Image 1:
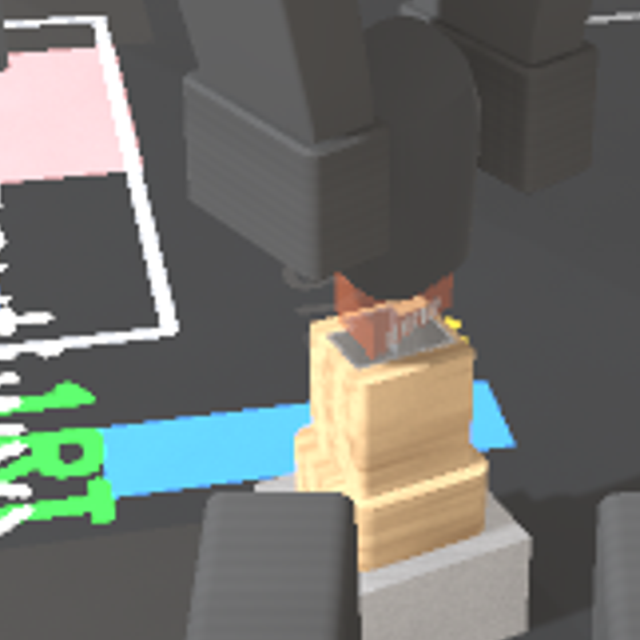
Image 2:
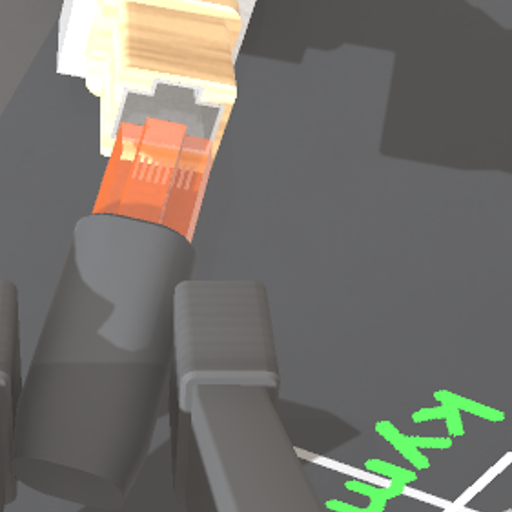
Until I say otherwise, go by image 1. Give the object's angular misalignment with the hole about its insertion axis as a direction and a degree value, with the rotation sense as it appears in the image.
anticlockwise 12.1 deg
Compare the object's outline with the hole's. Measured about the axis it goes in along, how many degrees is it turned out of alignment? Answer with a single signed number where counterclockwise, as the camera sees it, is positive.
+12.1 degrees
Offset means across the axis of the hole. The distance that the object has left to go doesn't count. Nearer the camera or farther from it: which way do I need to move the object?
Farther from it.
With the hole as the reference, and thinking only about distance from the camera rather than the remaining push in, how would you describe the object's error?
Closer to the camera than the target
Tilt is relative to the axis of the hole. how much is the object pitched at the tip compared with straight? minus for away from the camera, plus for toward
-25.5°
